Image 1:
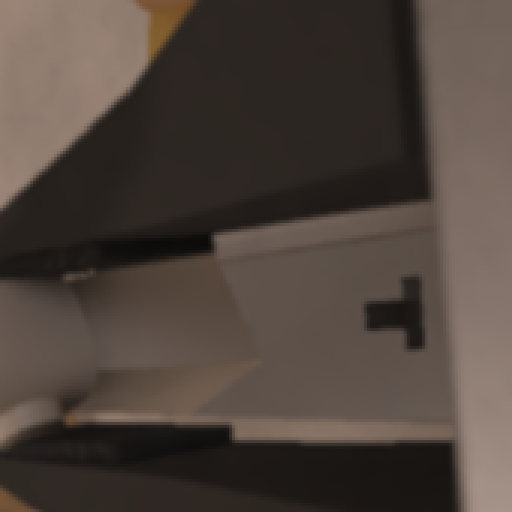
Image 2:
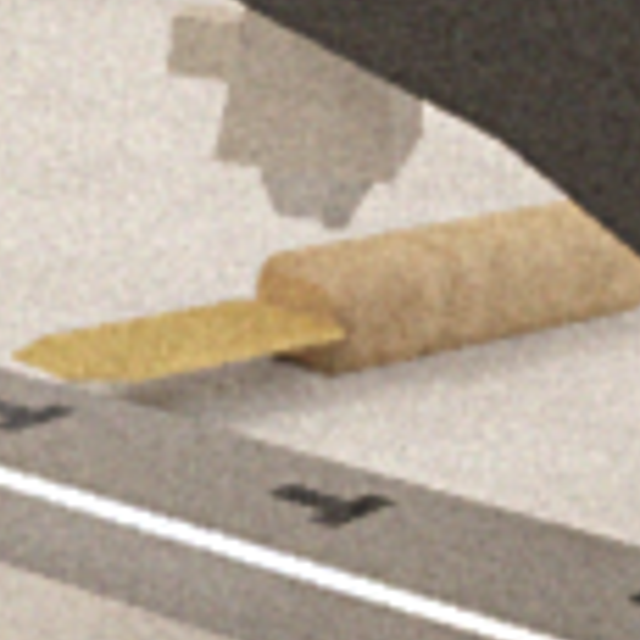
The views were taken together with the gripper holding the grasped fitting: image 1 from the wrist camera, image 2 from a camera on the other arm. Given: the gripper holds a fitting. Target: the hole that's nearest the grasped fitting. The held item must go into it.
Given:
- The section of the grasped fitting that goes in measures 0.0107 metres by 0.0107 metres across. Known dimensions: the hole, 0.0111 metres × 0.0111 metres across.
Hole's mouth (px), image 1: [393, 314]
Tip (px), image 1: [234, 326]
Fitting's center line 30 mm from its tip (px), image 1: [65, 346]
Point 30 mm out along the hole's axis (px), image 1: [242, 324]
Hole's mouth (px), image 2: [322, 501]
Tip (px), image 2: [314, 216]
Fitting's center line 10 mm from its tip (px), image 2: [323, 117]
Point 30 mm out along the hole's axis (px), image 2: [339, 211]
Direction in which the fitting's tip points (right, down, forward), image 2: [-0.06, 0.91, 0.41]
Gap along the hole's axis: 29 mm
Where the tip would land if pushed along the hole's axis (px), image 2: [298, 495]
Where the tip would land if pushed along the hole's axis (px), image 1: [378, 316]
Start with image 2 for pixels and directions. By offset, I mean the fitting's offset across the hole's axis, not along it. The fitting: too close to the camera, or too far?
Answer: Too far
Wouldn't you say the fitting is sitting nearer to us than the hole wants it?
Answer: No
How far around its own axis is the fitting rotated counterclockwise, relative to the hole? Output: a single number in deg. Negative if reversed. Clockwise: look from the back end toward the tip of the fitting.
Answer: 25
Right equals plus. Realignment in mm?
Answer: 2 mm
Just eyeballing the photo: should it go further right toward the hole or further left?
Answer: It should go further right.
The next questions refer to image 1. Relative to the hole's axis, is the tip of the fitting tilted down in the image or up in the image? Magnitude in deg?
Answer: Up, 2°
